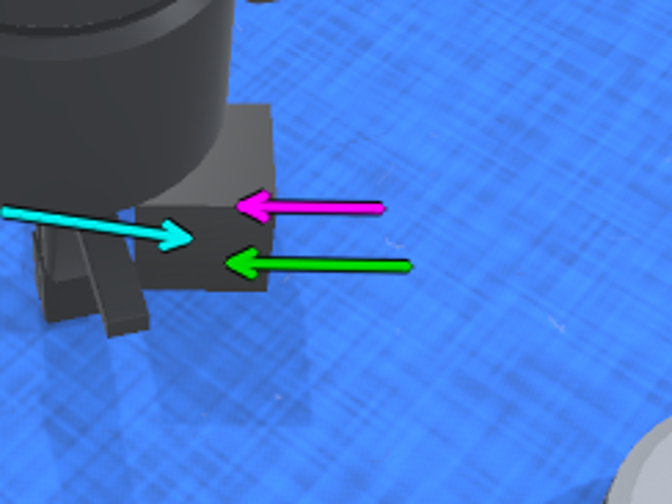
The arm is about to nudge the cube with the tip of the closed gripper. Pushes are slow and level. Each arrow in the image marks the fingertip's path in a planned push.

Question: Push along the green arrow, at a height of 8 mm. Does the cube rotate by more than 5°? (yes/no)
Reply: yes
